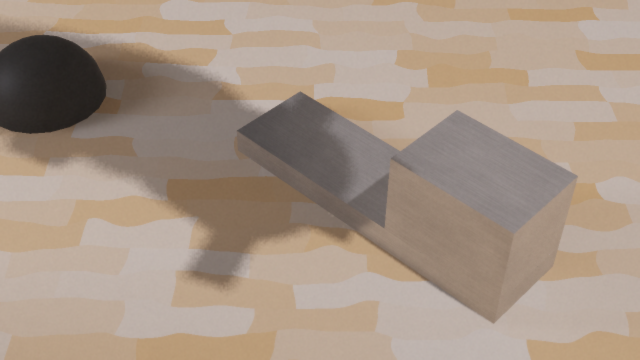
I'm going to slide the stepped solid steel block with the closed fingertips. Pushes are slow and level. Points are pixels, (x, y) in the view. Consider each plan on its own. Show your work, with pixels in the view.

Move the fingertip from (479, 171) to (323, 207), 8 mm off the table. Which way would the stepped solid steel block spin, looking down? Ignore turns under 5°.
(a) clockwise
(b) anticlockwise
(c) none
Center of mass: (434, 199)
Looking along the push, its line passes 25 mm right of the center of mass.
Pushing on the right turns it counterclockwise.
Answer: b

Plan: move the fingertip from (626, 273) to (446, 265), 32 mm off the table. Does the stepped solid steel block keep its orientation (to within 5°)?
Center of mass: (434, 199)
Looking along the push, its line passes 50 mm left of the center of mass.
Pushing on the left turns it clockwise.
Answer: No.
